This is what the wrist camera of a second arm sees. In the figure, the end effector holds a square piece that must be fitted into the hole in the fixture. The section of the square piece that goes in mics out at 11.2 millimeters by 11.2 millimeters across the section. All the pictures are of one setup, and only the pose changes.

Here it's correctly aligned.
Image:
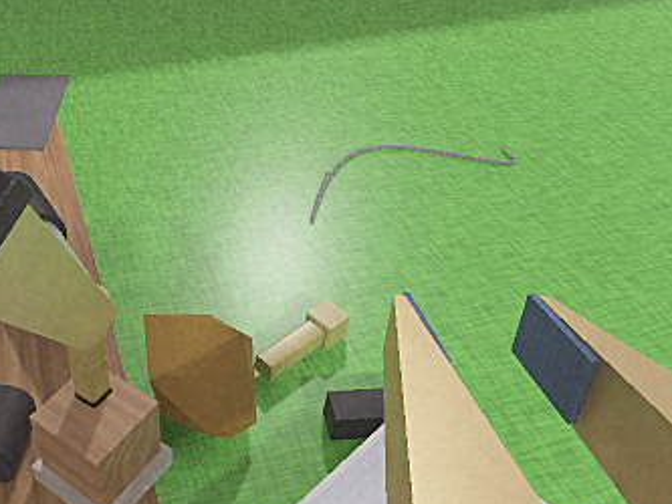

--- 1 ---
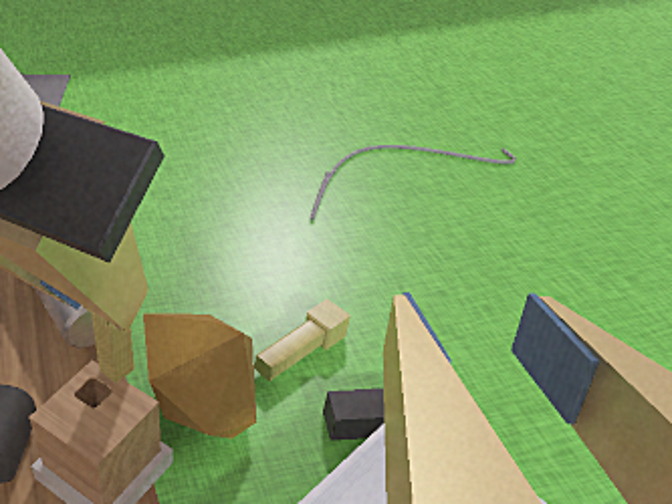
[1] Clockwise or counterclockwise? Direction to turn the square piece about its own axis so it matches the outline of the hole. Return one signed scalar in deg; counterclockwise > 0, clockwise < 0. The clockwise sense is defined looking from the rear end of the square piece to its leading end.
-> 7
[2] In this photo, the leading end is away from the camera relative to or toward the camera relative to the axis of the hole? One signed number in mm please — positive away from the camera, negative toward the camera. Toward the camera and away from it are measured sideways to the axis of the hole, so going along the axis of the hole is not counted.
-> 9.6
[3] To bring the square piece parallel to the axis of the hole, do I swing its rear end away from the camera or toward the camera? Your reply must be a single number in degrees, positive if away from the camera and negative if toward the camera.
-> 0
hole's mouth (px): x=93, y=392
